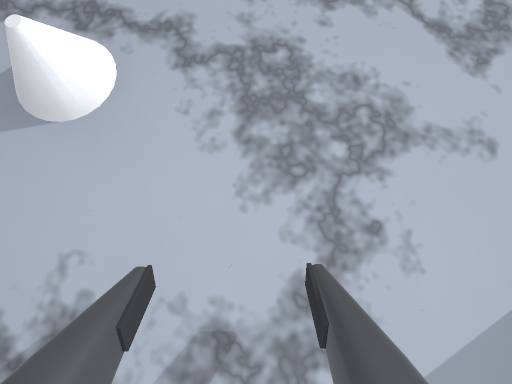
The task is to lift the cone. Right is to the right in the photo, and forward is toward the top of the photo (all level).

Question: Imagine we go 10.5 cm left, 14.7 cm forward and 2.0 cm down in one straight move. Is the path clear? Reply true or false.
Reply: false
